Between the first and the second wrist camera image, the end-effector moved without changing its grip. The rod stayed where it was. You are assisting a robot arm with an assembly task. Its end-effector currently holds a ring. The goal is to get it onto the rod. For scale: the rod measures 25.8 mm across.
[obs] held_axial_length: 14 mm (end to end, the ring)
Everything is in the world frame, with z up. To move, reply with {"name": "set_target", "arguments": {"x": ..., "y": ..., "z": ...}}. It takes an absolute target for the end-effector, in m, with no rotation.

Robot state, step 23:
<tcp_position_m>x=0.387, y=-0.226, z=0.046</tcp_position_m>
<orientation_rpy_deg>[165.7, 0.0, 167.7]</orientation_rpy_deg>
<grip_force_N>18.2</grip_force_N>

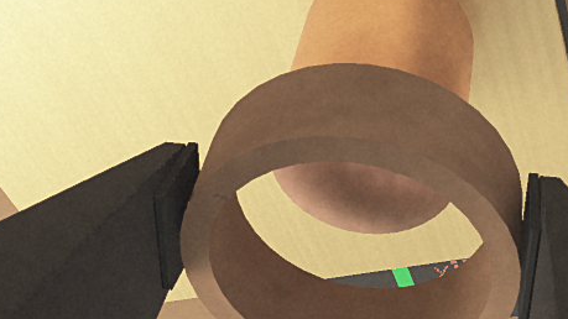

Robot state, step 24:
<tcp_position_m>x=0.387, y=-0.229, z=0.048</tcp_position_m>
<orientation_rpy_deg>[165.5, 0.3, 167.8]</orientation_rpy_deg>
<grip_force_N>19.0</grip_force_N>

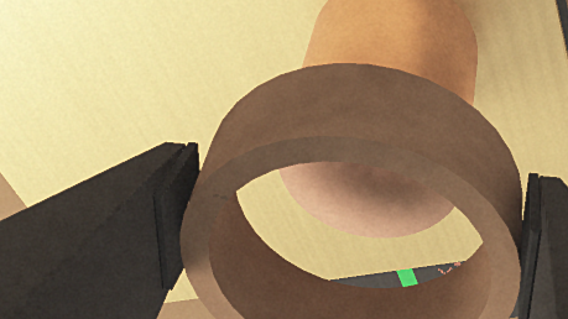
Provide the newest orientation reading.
[165.5, 0.3, 167.8]
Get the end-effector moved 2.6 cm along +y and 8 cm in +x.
{"name": "set_target", "arguments": {"x": 0.467, "y": -0.203, "z": 0.048}}
